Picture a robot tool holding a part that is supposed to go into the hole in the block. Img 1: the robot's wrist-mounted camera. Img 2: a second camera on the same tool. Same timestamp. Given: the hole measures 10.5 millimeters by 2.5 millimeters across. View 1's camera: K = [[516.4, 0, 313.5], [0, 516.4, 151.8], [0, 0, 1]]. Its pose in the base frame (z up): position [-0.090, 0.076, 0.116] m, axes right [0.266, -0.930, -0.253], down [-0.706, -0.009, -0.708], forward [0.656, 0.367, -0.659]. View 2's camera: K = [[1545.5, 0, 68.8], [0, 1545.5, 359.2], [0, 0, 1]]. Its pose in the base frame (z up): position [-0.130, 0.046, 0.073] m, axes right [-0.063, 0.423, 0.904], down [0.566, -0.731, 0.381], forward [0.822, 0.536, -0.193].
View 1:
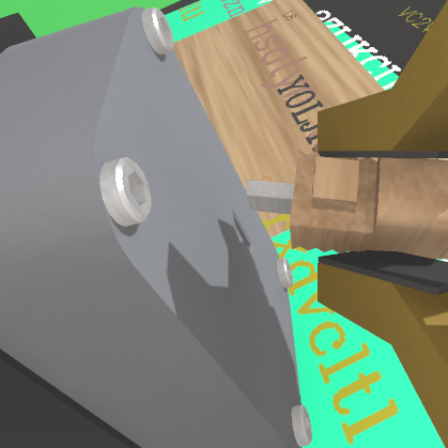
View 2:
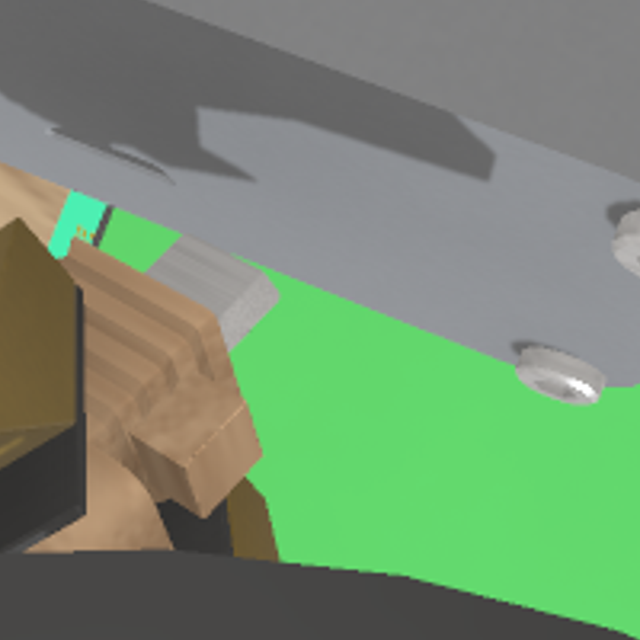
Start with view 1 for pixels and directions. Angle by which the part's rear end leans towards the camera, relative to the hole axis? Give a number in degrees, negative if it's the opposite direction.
-4

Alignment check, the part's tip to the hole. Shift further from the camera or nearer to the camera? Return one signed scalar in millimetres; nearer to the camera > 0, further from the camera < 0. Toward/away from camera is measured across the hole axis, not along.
-11.5

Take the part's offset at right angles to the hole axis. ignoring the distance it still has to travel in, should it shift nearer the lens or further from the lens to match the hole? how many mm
further from the lens, 11.5 mm

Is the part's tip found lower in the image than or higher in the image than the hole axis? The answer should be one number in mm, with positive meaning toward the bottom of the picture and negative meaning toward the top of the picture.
-5.7

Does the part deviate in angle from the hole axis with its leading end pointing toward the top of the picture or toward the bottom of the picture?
up

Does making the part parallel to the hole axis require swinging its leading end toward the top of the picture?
no

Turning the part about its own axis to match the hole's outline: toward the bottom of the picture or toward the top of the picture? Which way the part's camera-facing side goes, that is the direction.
up

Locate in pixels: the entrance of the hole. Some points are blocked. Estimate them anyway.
(243, 233)

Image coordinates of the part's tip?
(249, 197)

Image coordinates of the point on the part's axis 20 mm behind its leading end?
(374, 209)

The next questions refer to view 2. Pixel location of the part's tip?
(227, 260)

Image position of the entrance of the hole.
(108, 153)

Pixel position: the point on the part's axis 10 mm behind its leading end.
(135, 353)

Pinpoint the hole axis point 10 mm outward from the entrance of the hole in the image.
(54, 268)

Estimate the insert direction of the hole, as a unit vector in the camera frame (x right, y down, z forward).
[0.41, -0.90, 0.16]

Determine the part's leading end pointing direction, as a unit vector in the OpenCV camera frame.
[0.68, -0.67, 0.30]

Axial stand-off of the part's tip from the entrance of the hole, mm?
5.4 mm

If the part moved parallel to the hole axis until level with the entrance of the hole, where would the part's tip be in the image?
(256, 194)

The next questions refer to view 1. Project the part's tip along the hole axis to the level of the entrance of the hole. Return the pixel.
(217, 206)

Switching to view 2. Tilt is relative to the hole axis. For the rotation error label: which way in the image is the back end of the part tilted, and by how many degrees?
Left, 19°

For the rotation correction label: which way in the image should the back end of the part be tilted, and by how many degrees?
Right, 19°
